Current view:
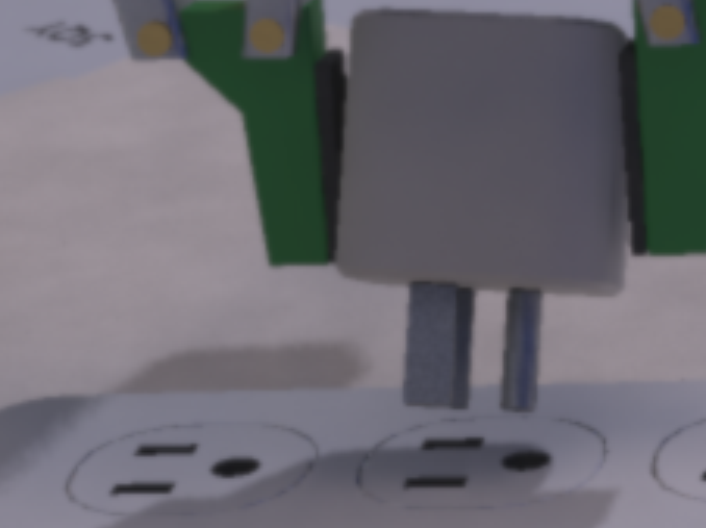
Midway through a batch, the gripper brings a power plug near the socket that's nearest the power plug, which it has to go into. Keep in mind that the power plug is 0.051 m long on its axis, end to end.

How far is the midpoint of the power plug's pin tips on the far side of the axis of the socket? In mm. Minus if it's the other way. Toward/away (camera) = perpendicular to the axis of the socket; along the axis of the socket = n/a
1

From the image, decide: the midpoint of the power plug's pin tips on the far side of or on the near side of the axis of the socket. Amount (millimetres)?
1 mm to the far side

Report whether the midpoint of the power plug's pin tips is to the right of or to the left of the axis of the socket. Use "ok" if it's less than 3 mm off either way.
ok

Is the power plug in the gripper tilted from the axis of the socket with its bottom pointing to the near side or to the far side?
Near side

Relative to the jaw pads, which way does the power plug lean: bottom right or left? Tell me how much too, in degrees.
4 deg left

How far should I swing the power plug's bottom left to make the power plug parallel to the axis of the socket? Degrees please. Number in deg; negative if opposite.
-9

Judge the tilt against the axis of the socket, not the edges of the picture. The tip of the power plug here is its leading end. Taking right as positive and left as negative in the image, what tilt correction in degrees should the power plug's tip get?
9°

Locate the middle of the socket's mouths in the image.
(482, 461)

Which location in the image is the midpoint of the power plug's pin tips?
(474, 409)

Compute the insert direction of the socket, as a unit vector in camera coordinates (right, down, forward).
[0.06, 0.94, 0.34]

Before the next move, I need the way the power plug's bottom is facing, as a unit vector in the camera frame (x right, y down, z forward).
[-0.05, 1.00, -0.06]

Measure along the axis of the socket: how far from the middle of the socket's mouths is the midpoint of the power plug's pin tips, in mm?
7 mm

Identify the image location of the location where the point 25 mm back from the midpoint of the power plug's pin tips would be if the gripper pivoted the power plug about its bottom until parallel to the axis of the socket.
(456, 232)

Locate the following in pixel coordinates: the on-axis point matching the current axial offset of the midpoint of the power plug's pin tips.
(477, 412)

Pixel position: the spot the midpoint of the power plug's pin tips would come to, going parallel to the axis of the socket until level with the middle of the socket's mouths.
(478, 458)
